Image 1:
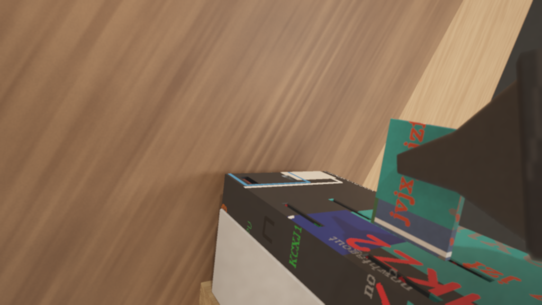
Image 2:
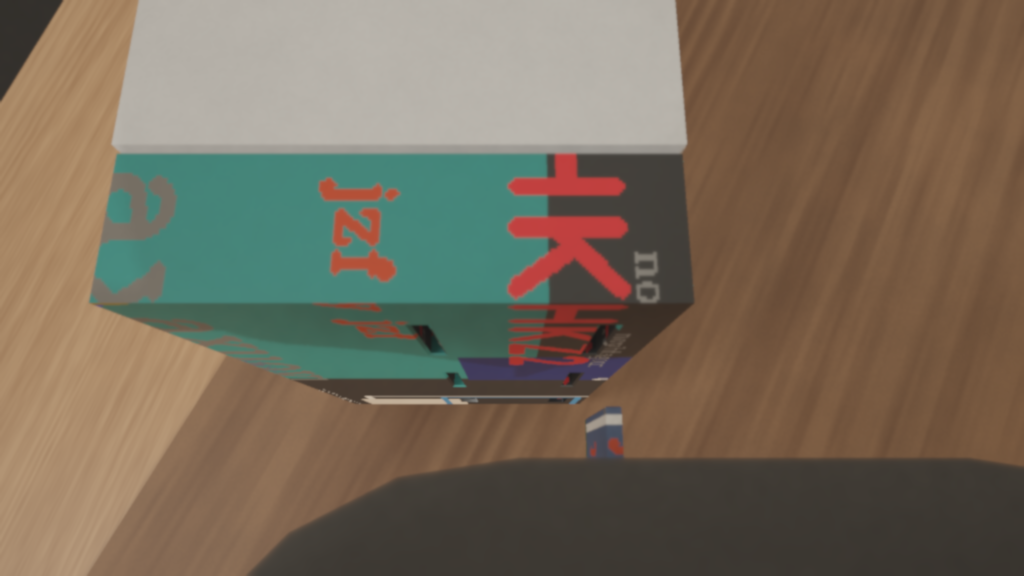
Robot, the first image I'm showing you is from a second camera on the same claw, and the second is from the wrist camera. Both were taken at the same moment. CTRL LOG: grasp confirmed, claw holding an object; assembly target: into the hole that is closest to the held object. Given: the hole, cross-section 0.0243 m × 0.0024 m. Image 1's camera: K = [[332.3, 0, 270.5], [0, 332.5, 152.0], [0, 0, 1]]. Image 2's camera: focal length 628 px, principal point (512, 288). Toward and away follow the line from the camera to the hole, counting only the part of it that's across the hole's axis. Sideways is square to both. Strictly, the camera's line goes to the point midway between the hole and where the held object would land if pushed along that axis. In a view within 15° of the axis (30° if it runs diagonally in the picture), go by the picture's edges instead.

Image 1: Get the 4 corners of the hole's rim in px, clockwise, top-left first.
(363, 255), (368, 254), (441, 299), (435, 301)
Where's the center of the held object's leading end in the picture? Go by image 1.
(406, 239)
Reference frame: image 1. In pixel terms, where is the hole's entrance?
(398, 275)
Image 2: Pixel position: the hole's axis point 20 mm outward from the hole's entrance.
(603, 477)
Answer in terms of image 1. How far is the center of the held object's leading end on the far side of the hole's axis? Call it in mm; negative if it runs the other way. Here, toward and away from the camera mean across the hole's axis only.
+0.1
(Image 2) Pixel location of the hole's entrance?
(598, 342)
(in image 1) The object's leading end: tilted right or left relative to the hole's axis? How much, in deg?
0°
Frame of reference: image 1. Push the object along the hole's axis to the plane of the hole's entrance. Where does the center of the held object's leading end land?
(398, 275)
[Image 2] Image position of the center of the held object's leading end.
(601, 413)
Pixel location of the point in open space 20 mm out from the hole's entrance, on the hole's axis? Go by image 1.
(412, 208)
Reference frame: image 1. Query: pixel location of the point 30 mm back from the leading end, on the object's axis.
(429, 132)
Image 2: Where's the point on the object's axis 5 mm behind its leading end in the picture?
(602, 447)
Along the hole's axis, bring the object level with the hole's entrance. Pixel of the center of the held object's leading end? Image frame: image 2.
(598, 342)
